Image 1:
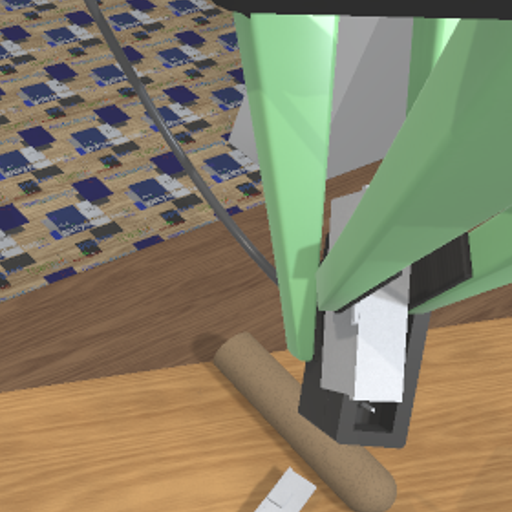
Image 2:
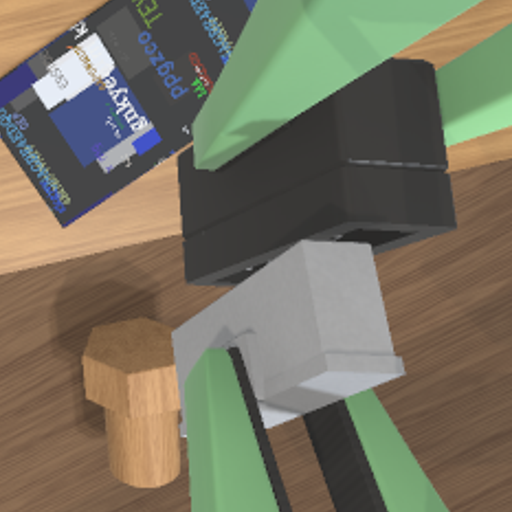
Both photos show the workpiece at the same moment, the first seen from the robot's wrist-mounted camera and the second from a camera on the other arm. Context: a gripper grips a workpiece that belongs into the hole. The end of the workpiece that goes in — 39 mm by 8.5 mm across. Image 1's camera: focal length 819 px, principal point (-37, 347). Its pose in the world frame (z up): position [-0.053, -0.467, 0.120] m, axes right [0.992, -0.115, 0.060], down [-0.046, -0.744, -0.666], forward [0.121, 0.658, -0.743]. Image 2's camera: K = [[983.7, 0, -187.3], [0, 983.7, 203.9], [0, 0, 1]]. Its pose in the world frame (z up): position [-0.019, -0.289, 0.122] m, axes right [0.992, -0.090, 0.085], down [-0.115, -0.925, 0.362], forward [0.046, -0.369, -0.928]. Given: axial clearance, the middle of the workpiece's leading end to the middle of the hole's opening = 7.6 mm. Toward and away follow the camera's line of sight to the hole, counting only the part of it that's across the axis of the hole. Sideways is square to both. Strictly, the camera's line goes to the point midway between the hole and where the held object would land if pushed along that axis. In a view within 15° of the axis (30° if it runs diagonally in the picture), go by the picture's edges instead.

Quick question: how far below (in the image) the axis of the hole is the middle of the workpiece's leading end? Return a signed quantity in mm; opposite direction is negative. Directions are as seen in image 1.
-7.0
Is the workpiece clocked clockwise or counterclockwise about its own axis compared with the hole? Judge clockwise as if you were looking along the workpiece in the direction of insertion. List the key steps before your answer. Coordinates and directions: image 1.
Across its leading end, its midline runs from (340, 388) to (351, 200)
Matched to the hole, that would run from (336, 387) to (355, 200)
So it's rolled about 2° counterclockwise
Answer: counterclockwise
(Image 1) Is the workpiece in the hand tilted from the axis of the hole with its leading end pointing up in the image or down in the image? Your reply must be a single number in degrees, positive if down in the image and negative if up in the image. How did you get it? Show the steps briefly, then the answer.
Leading end at (346, 294)
10 mm back along its center line: (368, 294)
If it were straight, that would be at (368, 302)
The difference has a component of 7.5 px up in the image
At about 5.26 px/mm, that's 7.5 / 5.26 = 1.4 mm
Its rear end leans asin(1.4 / 10) = 8° that way, so its leading end points down in the image
Answer: 8
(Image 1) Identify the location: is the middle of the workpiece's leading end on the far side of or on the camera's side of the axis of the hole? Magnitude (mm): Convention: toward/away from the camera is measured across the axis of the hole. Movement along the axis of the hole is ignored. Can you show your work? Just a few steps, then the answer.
Image 1: leading end at (346, 294), hole at (388, 346)
Image 2: leading end at (257, 292), hole at (302, 260)
Let g be the gap along the axis, d the offset away from image 1's camera, and s the offset downward in image 1
s ≈ -7.0 mm
In image 1 it looks -11.7 mm out along the axis: 0.47 g + 0.88 d + 0.03 s = -11.7
In image 2 it looks 4.0 mm out along the axis: 0.98 g + 0.15 d + 0.13 s = 4.0
Solving: g = 7.6 mm, d = -17.1 mm
Answer: camera's side, 17.1 mm
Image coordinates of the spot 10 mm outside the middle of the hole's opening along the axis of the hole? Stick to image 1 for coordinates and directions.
(411, 356)
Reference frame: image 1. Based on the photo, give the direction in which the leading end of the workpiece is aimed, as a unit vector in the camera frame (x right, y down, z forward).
[0.02, -0.06, 1.00]
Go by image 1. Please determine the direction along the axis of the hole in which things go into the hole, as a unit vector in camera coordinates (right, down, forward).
[0.03, -0.21, 0.98]
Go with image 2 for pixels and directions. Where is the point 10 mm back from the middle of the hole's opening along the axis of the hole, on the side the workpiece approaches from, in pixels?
(309, 325)
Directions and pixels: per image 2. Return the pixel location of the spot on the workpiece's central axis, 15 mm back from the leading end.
(275, 400)
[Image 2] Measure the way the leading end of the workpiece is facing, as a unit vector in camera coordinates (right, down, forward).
[0.02, -0.91, 0.40]
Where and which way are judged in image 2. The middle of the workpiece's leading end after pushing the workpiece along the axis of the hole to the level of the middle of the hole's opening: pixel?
(252, 238)
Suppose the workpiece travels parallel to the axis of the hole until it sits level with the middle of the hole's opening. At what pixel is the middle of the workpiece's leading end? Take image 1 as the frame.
(330, 289)
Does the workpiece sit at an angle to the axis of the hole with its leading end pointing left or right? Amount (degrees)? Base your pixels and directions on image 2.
left, 4°
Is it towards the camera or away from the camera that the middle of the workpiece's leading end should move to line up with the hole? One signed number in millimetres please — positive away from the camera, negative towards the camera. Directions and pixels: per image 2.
17.4
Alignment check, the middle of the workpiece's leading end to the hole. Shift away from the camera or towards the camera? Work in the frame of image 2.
away
